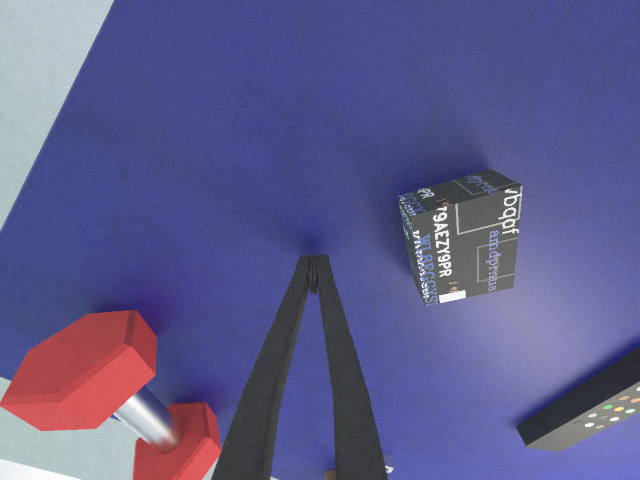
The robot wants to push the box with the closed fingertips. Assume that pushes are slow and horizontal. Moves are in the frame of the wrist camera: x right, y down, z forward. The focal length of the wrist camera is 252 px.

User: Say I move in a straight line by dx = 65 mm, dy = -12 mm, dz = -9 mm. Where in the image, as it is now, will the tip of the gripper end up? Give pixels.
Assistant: [427, 242]

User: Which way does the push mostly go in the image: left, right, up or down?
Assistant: right

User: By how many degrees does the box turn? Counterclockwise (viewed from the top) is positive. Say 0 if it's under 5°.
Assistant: 0

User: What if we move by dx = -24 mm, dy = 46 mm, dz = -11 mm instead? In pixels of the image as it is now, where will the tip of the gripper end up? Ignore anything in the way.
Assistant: [270, 344]

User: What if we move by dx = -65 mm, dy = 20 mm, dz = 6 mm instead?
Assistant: [213, 292]

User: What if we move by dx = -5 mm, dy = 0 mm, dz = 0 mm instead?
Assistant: [306, 261]
